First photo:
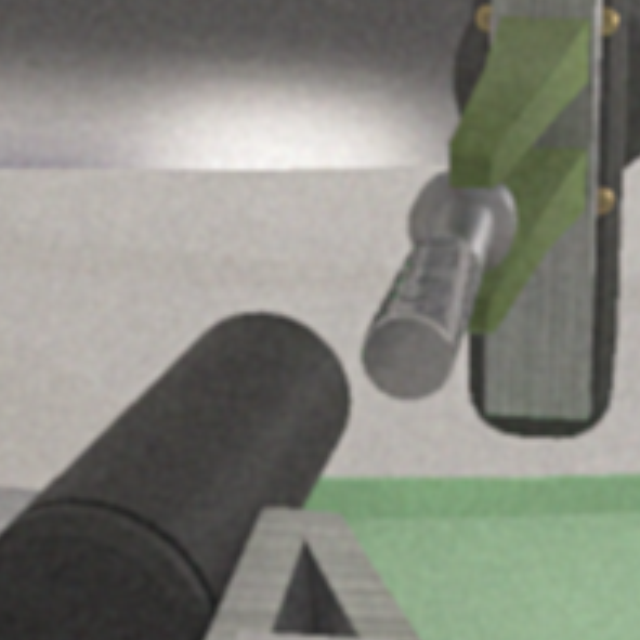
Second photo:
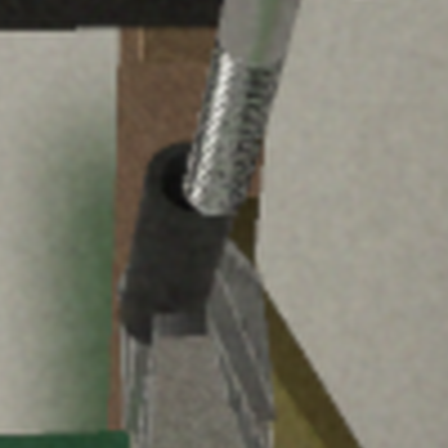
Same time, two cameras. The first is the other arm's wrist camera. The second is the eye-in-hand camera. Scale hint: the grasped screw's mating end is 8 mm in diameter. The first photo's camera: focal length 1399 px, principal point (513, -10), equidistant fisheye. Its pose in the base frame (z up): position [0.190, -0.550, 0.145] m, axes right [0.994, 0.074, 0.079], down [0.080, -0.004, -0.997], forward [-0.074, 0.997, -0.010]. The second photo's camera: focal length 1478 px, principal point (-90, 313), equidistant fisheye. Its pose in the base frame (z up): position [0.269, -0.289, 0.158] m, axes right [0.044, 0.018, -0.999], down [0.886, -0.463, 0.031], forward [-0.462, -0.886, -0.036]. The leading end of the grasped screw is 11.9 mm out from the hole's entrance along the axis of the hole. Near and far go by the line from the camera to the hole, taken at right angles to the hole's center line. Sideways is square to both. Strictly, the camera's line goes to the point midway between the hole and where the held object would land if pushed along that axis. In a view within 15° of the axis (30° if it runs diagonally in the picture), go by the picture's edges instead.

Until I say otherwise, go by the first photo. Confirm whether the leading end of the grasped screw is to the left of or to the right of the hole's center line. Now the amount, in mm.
Right, 7.8 mm

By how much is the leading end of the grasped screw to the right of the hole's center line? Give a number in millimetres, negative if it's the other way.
+7.8

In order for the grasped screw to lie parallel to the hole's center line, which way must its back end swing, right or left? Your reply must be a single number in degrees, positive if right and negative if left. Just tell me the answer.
+1.3

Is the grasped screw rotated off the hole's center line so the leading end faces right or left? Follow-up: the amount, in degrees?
Right, 1.3°
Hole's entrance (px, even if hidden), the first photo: (265, 394)
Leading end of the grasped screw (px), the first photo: (406, 358)
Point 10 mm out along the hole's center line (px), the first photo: (295, 354)
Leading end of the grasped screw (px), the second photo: (215, 190)
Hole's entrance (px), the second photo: (193, 181)
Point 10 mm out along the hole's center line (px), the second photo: (204, 139)
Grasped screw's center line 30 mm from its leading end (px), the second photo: (254, 34)
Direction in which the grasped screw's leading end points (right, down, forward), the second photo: [0.03, 0.48, 0.87]
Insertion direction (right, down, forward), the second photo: [0.03, 0.46, 0.89]
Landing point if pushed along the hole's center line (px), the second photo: (201, 239)
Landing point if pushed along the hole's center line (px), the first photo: (382, 407)

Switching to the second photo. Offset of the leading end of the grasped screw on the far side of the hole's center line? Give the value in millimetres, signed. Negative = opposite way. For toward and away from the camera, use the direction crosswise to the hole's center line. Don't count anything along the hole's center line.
-8.3

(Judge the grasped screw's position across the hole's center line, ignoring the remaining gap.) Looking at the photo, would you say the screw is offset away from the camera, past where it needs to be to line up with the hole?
No
